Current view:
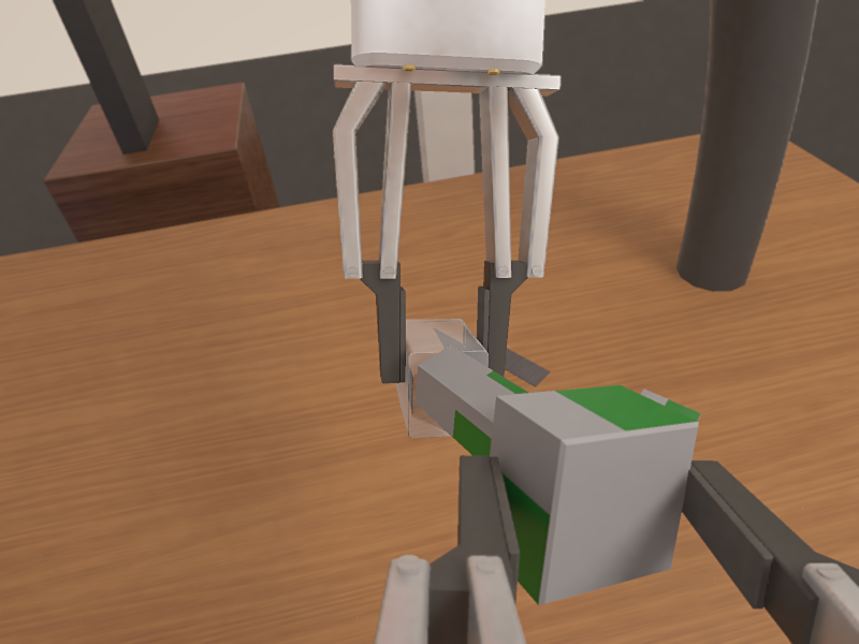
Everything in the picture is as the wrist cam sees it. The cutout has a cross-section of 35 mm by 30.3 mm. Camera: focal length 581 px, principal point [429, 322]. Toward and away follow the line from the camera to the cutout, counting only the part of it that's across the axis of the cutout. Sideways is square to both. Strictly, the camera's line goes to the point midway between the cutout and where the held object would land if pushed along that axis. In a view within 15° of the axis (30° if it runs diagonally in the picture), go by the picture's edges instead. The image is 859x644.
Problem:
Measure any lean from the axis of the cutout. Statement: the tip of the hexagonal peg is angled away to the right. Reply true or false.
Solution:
false
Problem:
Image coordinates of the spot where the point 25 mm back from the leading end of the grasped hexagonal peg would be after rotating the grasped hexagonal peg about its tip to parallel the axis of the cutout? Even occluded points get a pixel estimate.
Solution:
[459, 406]
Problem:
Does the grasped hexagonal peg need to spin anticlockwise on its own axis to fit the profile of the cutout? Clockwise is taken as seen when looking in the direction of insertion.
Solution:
Yes
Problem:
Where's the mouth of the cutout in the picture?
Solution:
[448, 395]
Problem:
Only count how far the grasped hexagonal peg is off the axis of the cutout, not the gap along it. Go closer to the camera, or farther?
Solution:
Farther.
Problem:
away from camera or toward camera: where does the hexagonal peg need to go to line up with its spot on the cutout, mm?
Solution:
away from camera, 10.5 mm
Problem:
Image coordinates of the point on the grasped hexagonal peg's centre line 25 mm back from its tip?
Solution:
[477, 404]
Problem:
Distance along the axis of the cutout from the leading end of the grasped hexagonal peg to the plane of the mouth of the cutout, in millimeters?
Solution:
11.4 mm
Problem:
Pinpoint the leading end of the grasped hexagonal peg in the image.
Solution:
[447, 382]
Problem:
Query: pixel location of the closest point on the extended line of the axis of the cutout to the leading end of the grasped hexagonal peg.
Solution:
[452, 405]
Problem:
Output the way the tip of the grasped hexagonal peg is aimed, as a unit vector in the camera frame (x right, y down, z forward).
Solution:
[-0.41, -0.23, 0.88]
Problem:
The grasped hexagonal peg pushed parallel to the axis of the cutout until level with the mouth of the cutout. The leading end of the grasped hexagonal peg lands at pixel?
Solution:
[442, 372]
